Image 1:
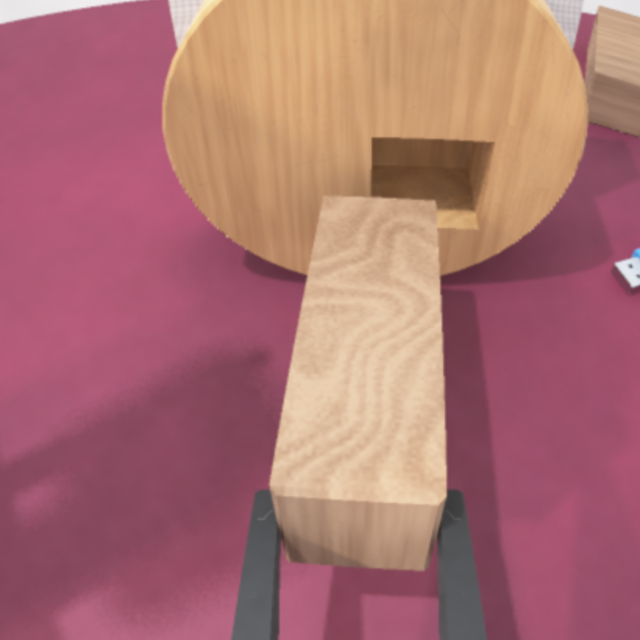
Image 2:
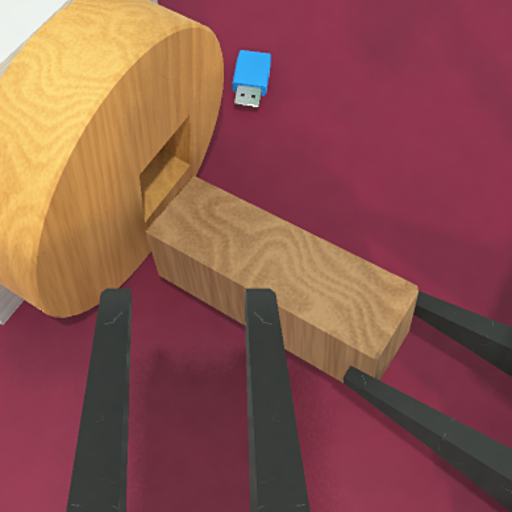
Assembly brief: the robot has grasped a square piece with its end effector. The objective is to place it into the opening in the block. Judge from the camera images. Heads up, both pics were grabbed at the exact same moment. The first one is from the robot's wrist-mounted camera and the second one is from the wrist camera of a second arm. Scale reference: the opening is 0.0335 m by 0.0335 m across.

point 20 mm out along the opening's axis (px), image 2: (210, 192)
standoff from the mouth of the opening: 12.5 mm
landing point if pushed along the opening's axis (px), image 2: (147, 210)
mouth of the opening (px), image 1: (429, 185)
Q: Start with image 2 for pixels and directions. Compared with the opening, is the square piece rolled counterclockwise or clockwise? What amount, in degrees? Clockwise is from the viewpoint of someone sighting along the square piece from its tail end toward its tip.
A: 0 degrees
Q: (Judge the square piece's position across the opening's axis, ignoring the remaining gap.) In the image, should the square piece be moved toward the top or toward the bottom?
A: Top
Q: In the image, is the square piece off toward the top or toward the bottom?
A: Bottom
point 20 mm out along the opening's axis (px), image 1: (433, 232)
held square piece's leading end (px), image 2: (173, 225)
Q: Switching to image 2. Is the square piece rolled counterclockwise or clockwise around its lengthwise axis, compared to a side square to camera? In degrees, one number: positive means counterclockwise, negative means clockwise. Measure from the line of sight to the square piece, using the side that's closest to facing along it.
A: -26
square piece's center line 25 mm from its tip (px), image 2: (226, 253)
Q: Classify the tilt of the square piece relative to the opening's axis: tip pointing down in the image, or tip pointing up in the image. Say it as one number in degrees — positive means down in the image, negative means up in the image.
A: 1
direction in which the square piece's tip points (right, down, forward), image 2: [-0.80, -0.40, 0.45]
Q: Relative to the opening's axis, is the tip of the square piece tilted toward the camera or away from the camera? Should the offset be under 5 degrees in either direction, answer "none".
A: away
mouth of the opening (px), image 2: (166, 169)
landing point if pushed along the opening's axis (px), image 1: (378, 210)
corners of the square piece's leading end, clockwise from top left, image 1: (328, 197), (430, 201), (423, 279), (331, 275)
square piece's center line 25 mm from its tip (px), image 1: (374, 296)
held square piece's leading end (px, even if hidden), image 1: (378, 239)
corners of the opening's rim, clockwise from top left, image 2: (189, 114), (190, 165), (144, 222), (139, 175)
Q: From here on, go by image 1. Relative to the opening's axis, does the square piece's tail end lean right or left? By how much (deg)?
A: 2 degrees left
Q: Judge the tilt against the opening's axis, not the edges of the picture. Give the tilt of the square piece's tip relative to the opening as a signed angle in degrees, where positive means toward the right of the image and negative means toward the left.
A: +2°
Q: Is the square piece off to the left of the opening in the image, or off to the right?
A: It's off to the left.
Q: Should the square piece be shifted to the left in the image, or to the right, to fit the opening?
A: It should be shifted to the right.
